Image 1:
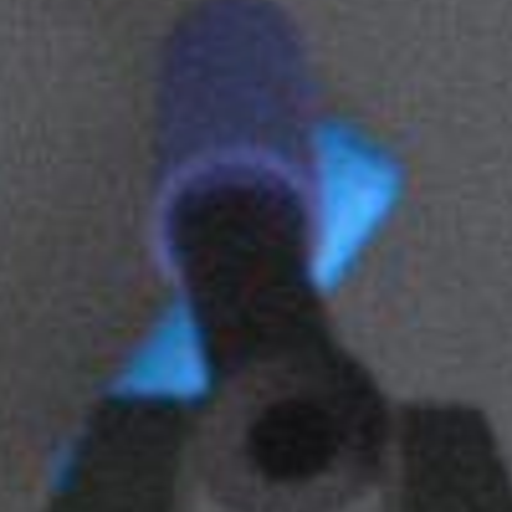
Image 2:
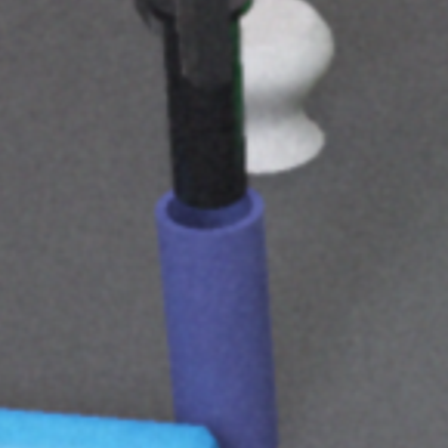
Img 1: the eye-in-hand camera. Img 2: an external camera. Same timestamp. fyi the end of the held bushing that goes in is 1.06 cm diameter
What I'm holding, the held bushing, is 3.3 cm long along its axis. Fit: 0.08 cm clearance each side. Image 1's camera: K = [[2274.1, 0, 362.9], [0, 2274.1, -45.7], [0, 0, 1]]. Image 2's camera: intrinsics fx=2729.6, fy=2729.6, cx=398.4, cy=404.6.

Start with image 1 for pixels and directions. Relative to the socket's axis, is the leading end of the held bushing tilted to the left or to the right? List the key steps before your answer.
Leading end at [237, 241]
30 mm back along its center line: [288, 422]
If it were straight, that would be at [240, 419]
The difference has a component of 47.5 px to the right
At about 14.0 px/mm, that's 47.5 / 14.0 = 3.4 mm
Its rear end leans asin(3.4 / 30) = 7° that way, so its leading end points to the left
=> Left
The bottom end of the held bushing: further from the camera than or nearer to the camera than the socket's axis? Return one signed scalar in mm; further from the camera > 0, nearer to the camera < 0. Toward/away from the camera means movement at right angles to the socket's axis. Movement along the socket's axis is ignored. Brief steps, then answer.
Image 1: leading end at [237, 241], socket at [236, 229]
Image 2: leading end at [210, 187], socket at [209, 207]
Let g be the gap along the axis, d the offset away from image 1's camera, and s the offset to the right in image 1
s ≈ 0.1 mm
In image 1 it looks 1.0 mm out along the axis: 0.42 g + 0.91 d = 1.0
In image 2 it looks 2.7 mm out along the axis: 0.86 g - 0.16 d - 0.48 s = 2.7
Solving: g = 3.1 mm, d = -0.3 mm
=> -0.3
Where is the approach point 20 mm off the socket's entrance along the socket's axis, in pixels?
[238, 338]
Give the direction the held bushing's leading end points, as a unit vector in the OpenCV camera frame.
[-0.17, -0.32, 0.93]
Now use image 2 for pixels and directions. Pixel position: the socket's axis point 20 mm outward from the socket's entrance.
[199, 79]
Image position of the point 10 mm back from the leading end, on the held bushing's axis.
[207, 128]
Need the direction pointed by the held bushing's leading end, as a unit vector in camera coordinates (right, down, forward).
[0.00, 0.76, 0.65]
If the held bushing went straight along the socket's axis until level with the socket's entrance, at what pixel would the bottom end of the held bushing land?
[211, 206]
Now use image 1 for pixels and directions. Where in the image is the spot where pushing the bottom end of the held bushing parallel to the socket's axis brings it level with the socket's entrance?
[237, 225]
